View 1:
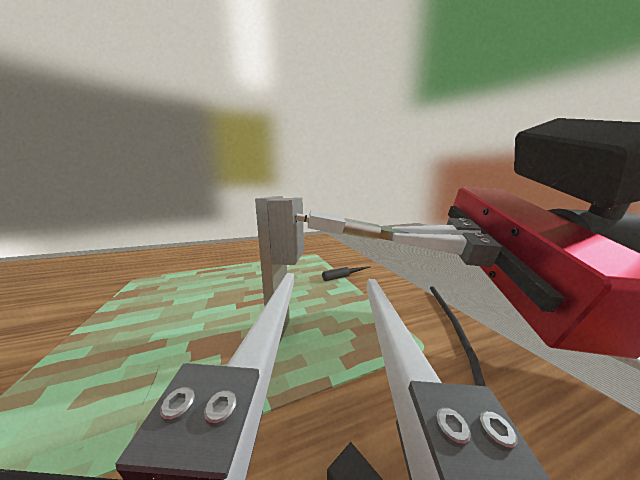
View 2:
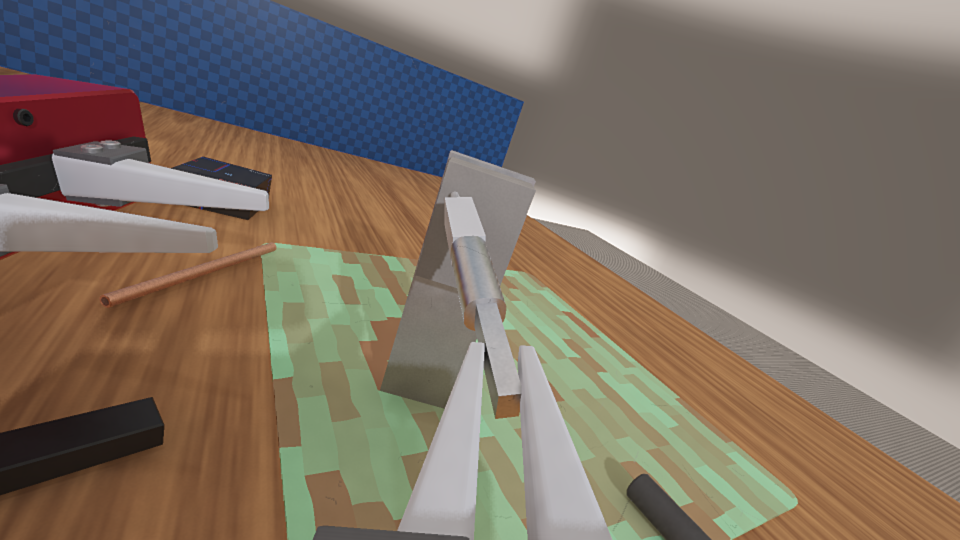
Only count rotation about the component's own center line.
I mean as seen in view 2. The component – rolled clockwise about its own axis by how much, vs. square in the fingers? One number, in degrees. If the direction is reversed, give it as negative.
1
